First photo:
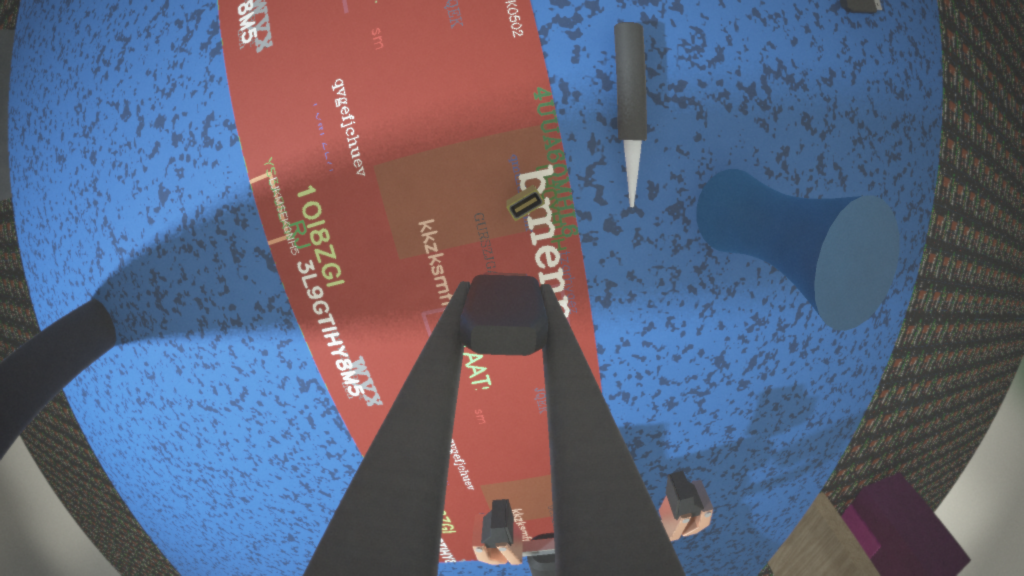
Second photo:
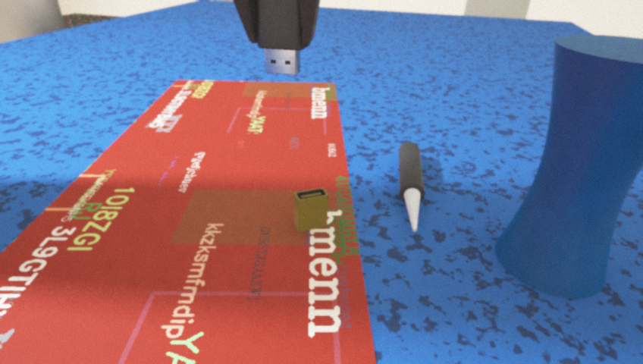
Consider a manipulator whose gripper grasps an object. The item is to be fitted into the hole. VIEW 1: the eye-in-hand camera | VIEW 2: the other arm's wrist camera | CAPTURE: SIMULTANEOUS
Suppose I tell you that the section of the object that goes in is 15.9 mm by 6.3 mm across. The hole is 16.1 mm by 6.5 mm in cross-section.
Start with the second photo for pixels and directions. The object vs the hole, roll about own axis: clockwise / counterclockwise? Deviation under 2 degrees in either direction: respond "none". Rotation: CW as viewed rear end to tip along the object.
Clockwise
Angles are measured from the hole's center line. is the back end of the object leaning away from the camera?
yes
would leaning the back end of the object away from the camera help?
no
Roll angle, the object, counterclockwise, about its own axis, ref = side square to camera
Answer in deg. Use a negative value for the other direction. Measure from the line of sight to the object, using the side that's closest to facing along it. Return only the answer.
-19
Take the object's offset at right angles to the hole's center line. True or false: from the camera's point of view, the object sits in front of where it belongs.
True
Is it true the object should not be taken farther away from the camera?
No
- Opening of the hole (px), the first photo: [525, 205]
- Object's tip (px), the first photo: [505, 281]
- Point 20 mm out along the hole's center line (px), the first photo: [528, 211]
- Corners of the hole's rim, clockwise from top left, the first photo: [509, 207], [535, 192], [542, 202], [516, 218]
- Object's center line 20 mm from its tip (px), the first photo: [504, 299]
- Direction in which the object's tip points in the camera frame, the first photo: [-0.01, -0.30, 0.95]
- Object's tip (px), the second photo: [282, 72]
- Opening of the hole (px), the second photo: [311, 193]
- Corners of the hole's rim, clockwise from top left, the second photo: [296, 193], [322, 189], [325, 194], [300, 199]
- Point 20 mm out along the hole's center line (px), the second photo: [311, 164]
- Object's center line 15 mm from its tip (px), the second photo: [282, 38]
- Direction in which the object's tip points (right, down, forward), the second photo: [-0.02, 0.89, 0.46]
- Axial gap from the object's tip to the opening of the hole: 76.0 mm
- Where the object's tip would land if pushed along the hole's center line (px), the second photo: [286, 205]
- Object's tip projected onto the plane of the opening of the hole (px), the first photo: [505, 233]
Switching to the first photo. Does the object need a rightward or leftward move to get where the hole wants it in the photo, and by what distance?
Rightward, 11.0 mm
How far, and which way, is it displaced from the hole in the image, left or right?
11.0 mm left
